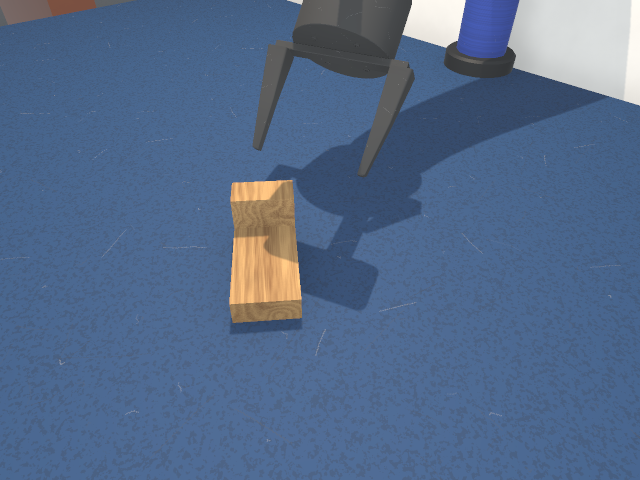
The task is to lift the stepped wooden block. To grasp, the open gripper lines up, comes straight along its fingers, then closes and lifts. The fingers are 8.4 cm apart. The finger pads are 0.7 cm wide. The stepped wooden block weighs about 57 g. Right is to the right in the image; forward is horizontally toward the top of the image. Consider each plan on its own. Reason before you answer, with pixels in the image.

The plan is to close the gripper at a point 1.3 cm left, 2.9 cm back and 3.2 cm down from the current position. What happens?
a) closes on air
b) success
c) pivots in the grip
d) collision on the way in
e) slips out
Open fingertips: [242, 203] and [339, 232]
Their height above the table: 0.8 cm
Way in: clear.
The fingers overlap it by 0.7 cm from their tips.
They meet a corner or a slope.
That's too steep for friction to hold.
Answer: e

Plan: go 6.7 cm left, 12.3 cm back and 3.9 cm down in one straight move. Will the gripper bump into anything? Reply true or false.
Path of the gripper's tip: [306, 162] to [196, 319]
Height above the table: 4.0 cm to 0.1 cm
After 9.0 cm, a finger hits the stepped wooden block at [298, 270].
Answer: true

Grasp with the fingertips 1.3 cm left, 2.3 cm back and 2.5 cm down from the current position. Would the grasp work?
Open fingertips: [243, 191] and [340, 220]
Their height above the table: 1.5 cm
Way in: clear.
Between the pads: nothing. They close 0.1 cm to the side of it.
Answer: No

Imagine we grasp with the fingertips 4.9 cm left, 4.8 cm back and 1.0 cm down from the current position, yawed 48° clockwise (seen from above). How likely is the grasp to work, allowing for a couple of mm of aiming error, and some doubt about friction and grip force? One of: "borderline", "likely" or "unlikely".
Open fingertips: [227, 177] and [246, 248]
Their height above the table: 3.0 cm
Way in: clear.
The fingers overlap it by 2.0 cm from their tips.
Width at the pads: 2.5 cm
Once gripped, the pads press on it head-on.
Weight: about 57 g
Center of mass: [265, 245]
The pads can hold that.
Answer: likely

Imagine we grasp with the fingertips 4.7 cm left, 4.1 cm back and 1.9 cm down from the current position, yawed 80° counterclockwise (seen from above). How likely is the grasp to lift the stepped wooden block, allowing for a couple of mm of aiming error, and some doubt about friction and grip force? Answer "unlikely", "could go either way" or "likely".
Open fingertips: [200, 245] and [278, 187]
Their height above the table: 2.1 cm
Way in: clear.
The fingers overlap it by 1.8 cm from their tips.
They meet a corner or a slope.
That's too steep for friction to hold.
Answer: unlikely

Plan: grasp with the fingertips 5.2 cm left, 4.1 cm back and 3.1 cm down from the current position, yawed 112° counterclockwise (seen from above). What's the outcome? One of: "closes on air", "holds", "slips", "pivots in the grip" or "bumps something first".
Open fingertips: [225, 266] and [246, 194]
Their height above the table: 0.9 cm
Way in: clear.
The fingers overlap it by 0.5 cm from their tips.
They meet a corner or a slope.
That's too steep for friction to hold.
Answer: slips
